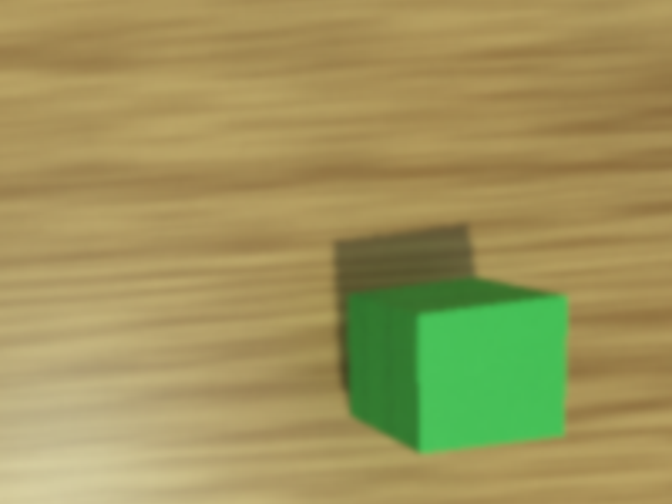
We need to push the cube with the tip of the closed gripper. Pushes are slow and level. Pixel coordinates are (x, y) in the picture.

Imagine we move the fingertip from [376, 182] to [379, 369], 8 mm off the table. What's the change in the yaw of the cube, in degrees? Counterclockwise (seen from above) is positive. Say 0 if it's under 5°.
40
